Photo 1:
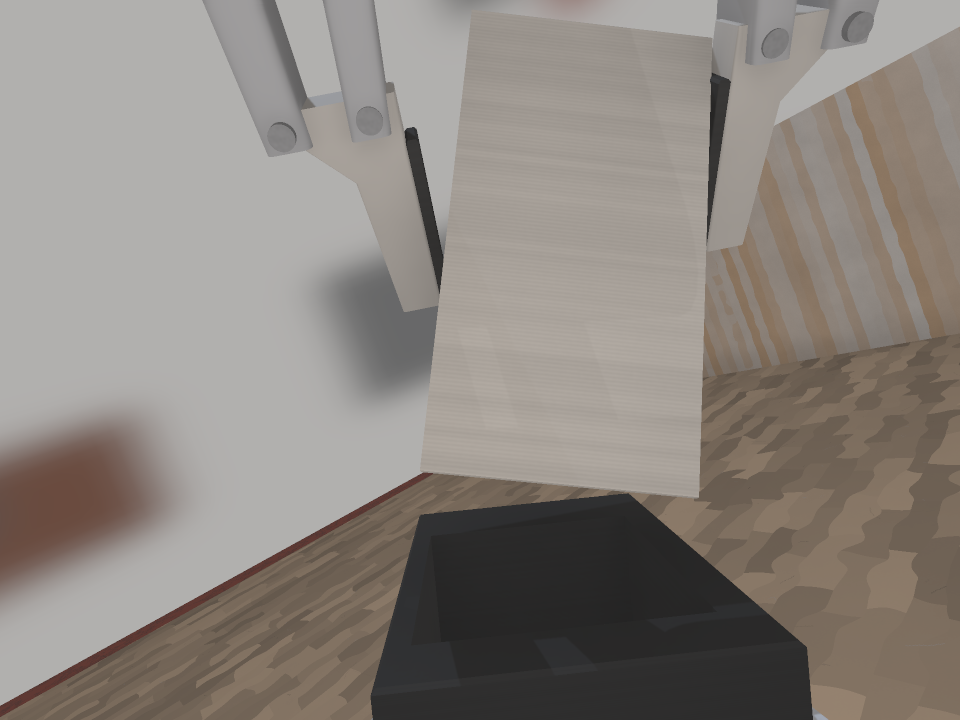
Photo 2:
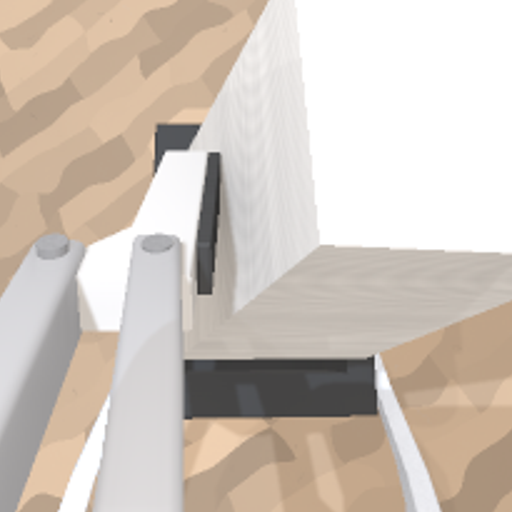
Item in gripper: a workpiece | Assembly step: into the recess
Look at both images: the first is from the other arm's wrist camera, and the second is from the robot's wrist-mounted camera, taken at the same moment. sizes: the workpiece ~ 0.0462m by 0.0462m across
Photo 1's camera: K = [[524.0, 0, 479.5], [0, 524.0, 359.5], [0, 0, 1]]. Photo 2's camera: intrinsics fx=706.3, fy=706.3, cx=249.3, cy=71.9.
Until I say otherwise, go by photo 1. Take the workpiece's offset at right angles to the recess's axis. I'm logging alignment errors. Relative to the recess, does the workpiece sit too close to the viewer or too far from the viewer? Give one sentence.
It sits too far from the viewer.
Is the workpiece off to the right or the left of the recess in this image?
The right
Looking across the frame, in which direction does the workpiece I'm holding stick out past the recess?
To the right.
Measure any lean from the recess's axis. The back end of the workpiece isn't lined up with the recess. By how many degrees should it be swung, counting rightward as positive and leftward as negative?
-9.9°
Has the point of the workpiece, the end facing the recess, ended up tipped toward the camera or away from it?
Toward the camera
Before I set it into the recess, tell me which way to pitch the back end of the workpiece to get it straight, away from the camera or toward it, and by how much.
Toward the camera by 11.3°
